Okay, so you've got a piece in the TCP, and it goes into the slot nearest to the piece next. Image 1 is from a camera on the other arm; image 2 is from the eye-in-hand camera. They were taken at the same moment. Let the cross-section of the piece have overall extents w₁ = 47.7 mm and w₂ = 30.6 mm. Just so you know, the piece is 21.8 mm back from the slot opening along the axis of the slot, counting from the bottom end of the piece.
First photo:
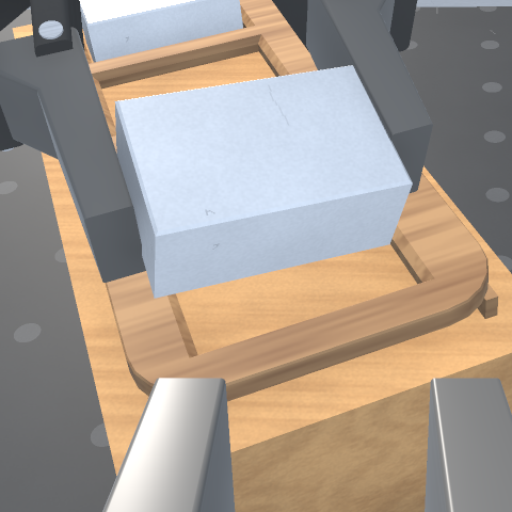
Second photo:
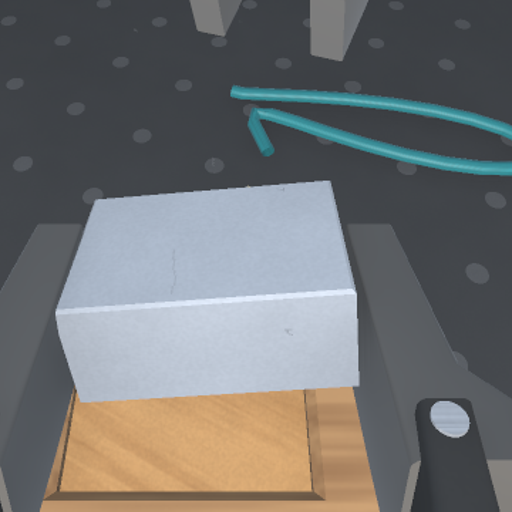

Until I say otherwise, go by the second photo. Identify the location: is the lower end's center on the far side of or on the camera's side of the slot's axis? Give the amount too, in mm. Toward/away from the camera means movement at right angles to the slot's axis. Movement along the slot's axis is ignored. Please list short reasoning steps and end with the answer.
The second photo: lower end at [221, 326], slot at [188, 397]
The first photo: lower end at [253, 208], slot at [288, 262]
Let g be the gap along the axis, d the offset away from the second photo's camera, and s the offset to the right in the second photo
s ≈ 7.6 mm
In the second photo it looks 11.0 mm out along the axis: 0.32 g + 0.94 d - 0.08 s = 11.0
In the first photo it looks 11.6 mm out along the axis: 0.75 g - 0.62 d - 0.23 s = 11.6
Solving: g = 21.9 mm, d = 4.9 mm
Final answer: 4.9 mm to the far side
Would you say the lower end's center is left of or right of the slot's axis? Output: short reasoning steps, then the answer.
Lower end at [221, 326], slot at [188, 397]
Gap along the axis ≈ 21.8 mm
Pushed straight in, it lands at [222, 370]
Its miss has a component of 35.5 px right
Scale that way ≈ 4.65 px/mm
Offset = 35.5 / 4.65 = 7.6 mm
Final answer: right
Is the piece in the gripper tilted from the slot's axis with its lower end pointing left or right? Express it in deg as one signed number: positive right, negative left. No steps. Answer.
4
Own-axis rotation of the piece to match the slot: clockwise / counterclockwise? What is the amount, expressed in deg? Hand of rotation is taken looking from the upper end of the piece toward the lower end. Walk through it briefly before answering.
Across its lower end, its midline runs from [102, 334] to [342, 318]
Matched to the slot, that would run from [102, 334] to [342, 318]
So it's rolled about 0°
Final answer: 0°
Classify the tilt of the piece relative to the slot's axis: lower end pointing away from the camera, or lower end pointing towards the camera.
towards
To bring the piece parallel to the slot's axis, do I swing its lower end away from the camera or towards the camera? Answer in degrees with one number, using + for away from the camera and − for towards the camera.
20
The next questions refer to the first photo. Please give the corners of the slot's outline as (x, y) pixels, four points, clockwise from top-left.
[160, 250], [363, 191], [422, 275], [196, 348]
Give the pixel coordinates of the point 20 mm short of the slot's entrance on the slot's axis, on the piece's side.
[278, 191]
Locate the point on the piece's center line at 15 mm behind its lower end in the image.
[260, 162]
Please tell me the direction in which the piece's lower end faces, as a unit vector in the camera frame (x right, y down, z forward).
[-0.17, 0.60, 0.78]
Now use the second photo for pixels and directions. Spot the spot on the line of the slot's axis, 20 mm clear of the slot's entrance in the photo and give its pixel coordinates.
[183, 360]
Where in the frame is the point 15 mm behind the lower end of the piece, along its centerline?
[211, 266]
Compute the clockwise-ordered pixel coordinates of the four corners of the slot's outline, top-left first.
[83, 321], [300, 321], [314, 488], [54, 488]
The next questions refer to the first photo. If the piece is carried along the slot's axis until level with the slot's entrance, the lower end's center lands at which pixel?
[265, 287]
